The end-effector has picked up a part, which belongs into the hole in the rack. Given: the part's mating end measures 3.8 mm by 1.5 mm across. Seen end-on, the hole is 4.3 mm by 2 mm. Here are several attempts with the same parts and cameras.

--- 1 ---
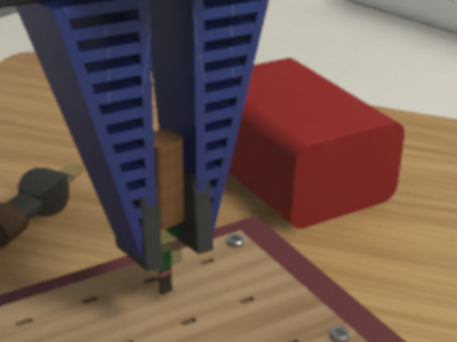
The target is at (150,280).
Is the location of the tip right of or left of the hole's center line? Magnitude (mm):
right, 4 mm
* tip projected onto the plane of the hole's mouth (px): (165,297)

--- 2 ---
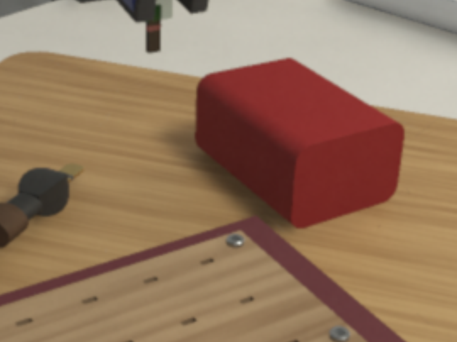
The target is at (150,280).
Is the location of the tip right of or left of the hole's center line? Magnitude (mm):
right, 1 mm
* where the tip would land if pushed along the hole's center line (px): (152,275)

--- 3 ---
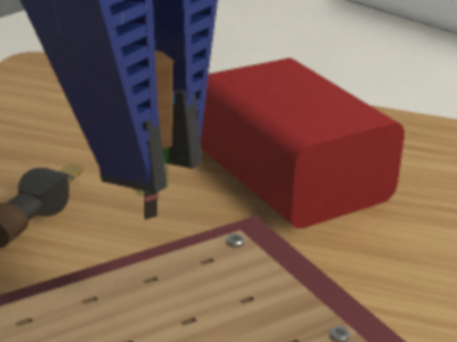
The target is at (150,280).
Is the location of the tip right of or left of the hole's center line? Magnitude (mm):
0 mm
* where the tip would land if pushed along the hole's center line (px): (150,280)

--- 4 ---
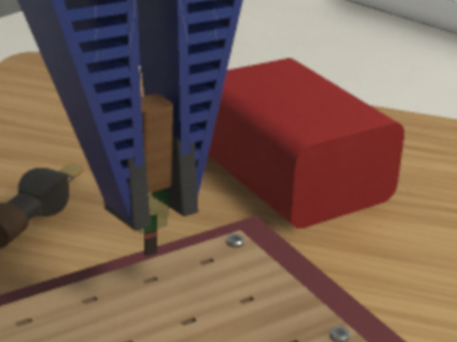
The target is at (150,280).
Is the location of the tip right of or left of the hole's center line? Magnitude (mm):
0 mm
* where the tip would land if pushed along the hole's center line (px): (150,280)

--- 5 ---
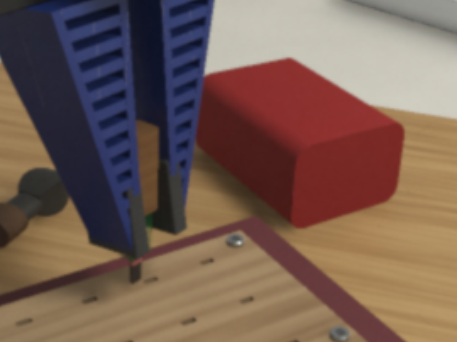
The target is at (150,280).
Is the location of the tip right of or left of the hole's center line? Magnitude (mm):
left, 4 mm
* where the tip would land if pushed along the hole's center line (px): (135,284)

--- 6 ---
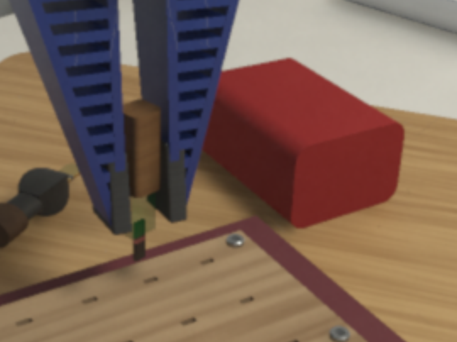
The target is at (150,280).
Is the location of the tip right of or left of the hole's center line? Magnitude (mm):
left, 3 mm
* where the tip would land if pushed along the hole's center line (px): (139,278)

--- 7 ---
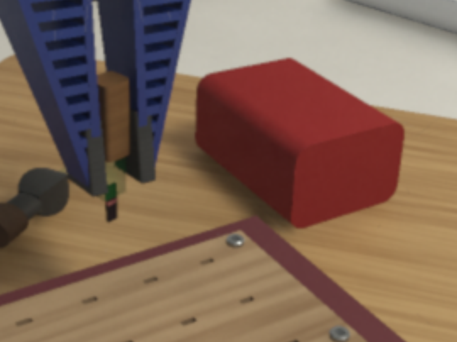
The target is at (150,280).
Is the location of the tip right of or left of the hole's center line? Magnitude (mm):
left, 11 mm
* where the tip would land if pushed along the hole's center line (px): (111,231)

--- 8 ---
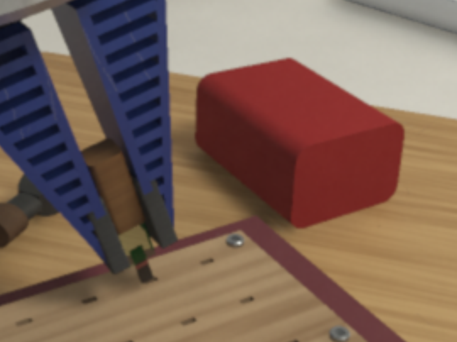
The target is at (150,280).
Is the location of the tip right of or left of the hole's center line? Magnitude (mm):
left, 1 mm
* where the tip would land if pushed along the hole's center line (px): (147,281)
